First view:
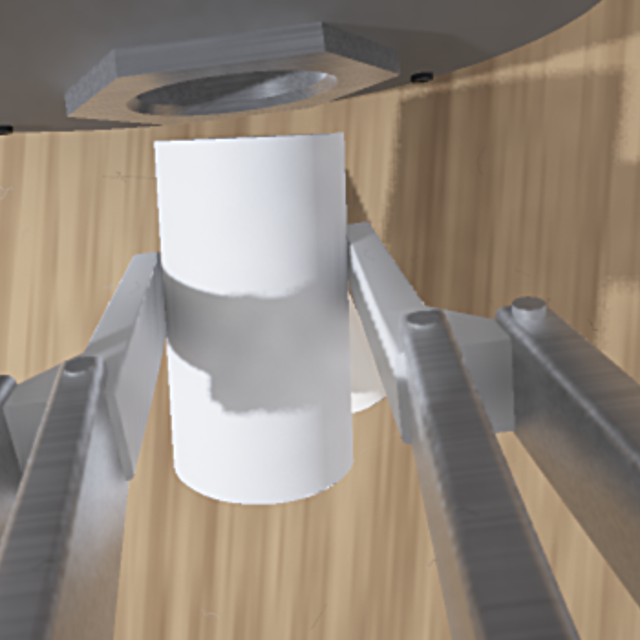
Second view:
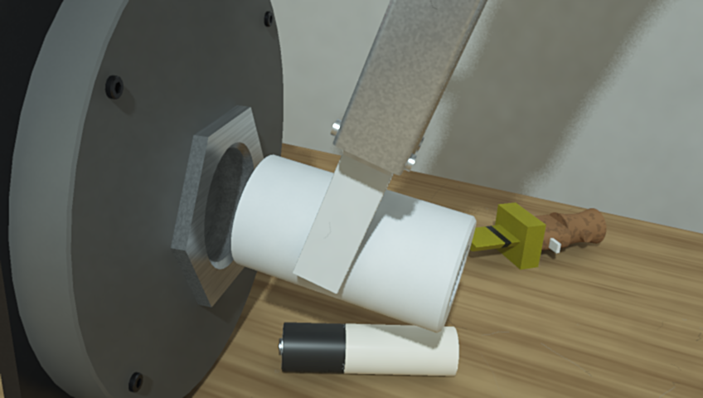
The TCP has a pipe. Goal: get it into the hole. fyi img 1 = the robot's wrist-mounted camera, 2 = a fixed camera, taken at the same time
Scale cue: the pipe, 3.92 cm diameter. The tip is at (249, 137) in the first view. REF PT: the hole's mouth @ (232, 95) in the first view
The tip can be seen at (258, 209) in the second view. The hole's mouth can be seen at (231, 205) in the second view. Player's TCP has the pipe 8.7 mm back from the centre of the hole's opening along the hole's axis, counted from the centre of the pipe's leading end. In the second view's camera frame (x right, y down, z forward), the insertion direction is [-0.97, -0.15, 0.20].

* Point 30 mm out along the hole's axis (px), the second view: (316, 219)
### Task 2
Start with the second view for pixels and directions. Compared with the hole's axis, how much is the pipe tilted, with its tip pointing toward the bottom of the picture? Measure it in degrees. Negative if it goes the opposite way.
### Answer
-8
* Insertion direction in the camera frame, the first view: [-0.12, -0.99, 0.00]
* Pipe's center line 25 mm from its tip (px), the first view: (254, 255)
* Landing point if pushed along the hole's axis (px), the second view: (234, 205)
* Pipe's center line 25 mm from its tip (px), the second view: (325, 232)
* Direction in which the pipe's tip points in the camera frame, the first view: [-0.05, -0.99, -0.13]
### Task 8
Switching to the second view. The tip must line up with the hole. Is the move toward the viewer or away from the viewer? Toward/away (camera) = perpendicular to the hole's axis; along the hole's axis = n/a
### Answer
Toward
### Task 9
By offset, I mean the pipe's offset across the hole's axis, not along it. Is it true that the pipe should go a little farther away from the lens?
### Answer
No
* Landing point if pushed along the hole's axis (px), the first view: (244, 95)
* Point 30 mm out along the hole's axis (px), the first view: (249, 240)
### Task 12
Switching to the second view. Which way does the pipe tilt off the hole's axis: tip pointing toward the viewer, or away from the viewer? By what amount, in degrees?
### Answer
Away, 1°
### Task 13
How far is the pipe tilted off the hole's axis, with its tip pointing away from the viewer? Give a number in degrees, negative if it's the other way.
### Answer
+1
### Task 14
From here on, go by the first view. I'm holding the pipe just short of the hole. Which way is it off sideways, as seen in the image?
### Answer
Right.
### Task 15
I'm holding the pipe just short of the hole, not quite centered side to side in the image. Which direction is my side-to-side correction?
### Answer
Leftward.
